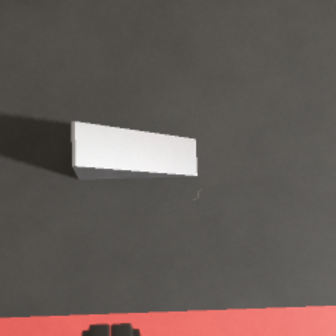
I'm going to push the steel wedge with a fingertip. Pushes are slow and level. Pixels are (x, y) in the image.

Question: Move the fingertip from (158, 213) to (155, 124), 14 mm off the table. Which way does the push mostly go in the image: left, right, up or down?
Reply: up

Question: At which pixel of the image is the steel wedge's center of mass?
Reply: (120, 154)

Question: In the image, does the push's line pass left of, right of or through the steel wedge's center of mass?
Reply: Right of it

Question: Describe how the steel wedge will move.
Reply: It slides, and turns counterclockwise by about 55° (seen from above).
